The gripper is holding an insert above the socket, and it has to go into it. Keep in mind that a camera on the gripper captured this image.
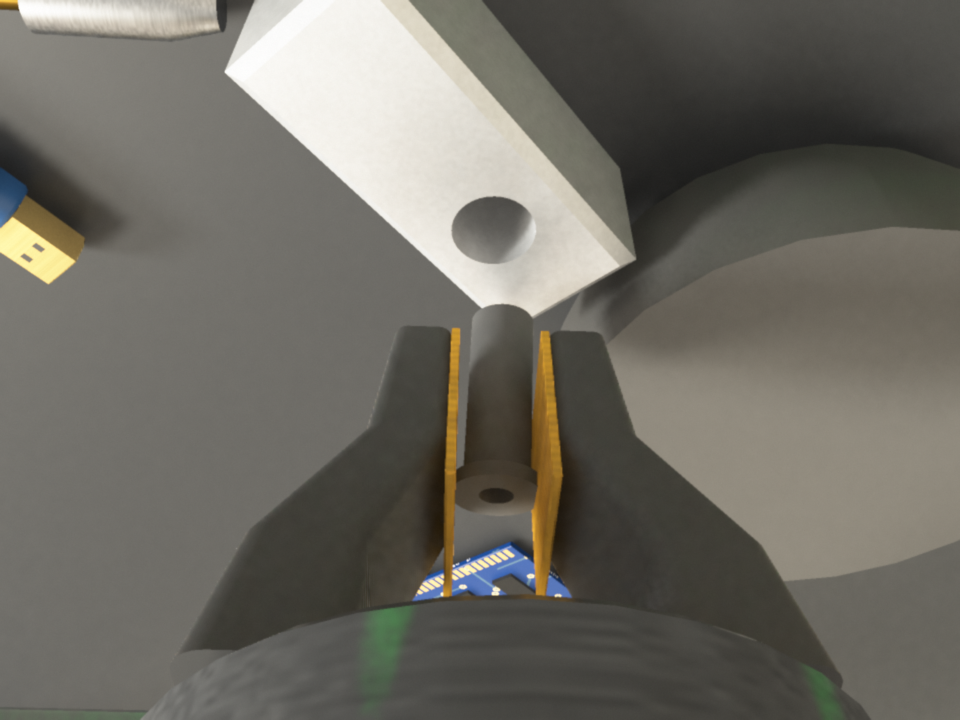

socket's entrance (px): (493, 231)
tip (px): (502, 322)
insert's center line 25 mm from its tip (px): (497, 477)
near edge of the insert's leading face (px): (502, 303)
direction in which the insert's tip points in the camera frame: [0.04, -0.82, 0.56]
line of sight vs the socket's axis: 37°
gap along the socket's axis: 5 mm
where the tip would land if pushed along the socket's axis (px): (502, 298)
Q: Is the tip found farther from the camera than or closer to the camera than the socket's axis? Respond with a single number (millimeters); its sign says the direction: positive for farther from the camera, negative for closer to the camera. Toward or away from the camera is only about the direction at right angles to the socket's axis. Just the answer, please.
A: +12
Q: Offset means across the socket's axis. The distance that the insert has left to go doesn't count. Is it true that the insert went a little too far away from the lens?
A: Yes
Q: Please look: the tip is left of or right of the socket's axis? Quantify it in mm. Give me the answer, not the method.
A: right, 1 mm
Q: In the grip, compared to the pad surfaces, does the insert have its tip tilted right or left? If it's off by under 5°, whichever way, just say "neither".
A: neither
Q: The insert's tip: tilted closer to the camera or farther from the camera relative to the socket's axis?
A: closer
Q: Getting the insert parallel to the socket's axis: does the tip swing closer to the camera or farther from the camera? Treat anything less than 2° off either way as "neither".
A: farther
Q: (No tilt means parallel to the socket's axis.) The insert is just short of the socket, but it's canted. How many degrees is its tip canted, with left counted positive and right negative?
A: -2°
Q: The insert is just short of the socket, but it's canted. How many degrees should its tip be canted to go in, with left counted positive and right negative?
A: +2°
